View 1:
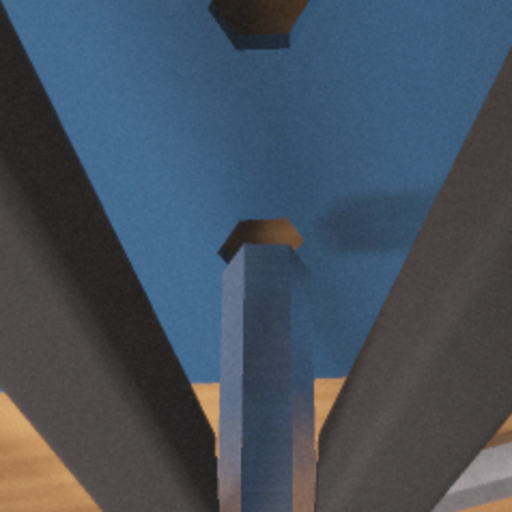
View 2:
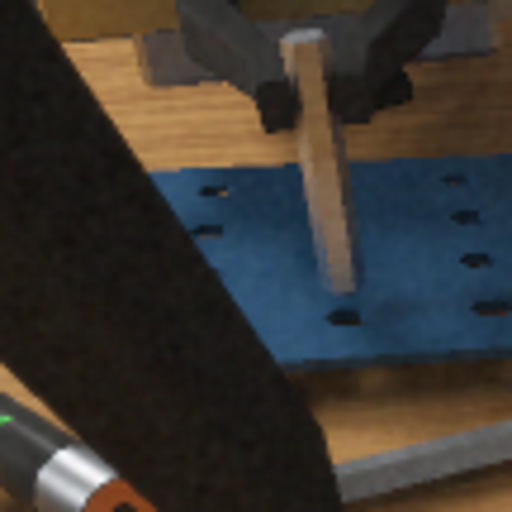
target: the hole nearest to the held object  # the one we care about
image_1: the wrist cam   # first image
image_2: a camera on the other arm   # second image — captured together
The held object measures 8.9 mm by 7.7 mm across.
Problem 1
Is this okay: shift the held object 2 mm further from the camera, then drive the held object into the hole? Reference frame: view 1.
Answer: No. Tilt the held object's tail end 3 deg to the right, pivoting on its tip. Then make that move, and slide it straight in.
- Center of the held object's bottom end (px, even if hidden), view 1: (267, 268)
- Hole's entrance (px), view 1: (263, 250)
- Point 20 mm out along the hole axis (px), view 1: (275, 394)
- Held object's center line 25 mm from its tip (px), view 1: (266, 465)
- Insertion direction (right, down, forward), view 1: [-0.06, -0.82, 0.57]
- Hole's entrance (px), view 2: (346, 317)
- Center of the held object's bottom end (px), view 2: (344, 287)
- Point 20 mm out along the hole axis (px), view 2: (337, 219)
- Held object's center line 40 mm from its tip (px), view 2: (312, 85)
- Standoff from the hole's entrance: 5 mm
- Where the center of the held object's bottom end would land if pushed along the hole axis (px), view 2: (346, 312)
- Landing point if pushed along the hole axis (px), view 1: (264, 233)
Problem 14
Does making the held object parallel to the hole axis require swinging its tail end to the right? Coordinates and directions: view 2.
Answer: Yes
